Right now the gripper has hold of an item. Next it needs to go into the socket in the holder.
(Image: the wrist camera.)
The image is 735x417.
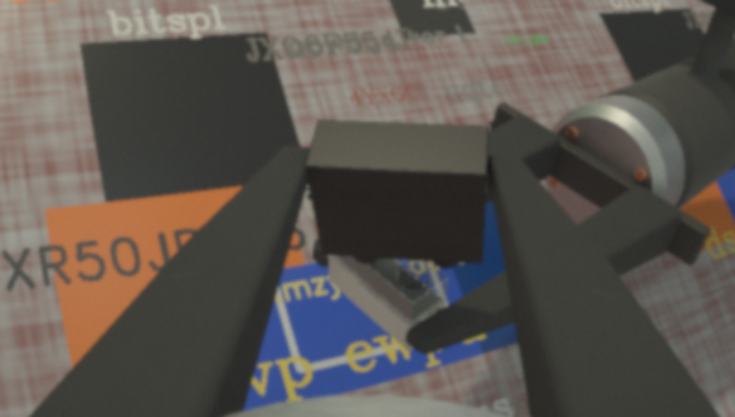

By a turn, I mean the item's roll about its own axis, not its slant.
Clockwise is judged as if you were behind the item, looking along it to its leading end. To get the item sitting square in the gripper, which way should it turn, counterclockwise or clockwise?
Counterclockwise
